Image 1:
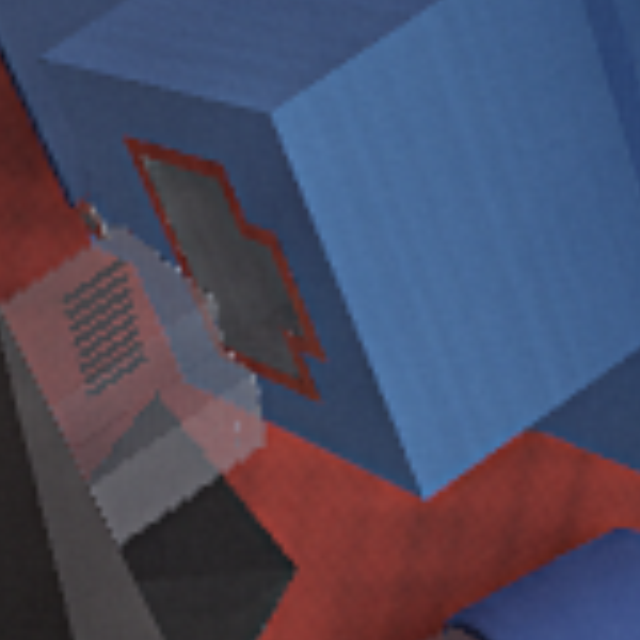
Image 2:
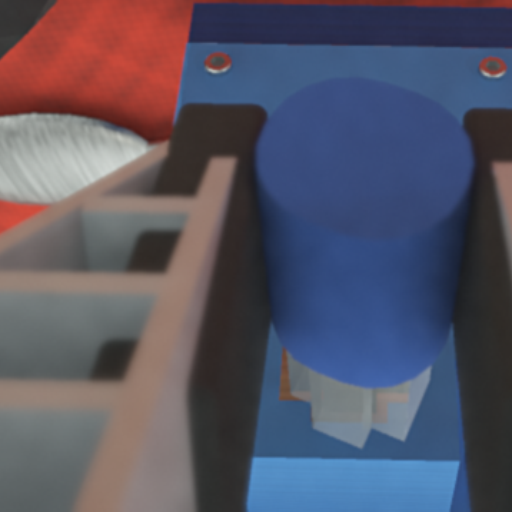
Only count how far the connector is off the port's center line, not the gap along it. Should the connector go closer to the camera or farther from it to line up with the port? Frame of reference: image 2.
Farther
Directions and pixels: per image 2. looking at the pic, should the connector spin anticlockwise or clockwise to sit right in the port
anticlockwise
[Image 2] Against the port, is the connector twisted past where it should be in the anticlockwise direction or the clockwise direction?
clockwise
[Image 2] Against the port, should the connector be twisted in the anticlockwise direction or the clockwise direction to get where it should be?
anticlockwise
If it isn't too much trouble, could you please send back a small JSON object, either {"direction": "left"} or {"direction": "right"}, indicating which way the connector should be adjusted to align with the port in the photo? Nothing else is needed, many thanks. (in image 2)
{"direction": "left"}
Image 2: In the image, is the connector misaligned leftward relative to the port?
No
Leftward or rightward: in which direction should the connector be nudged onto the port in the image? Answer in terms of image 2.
Leftward
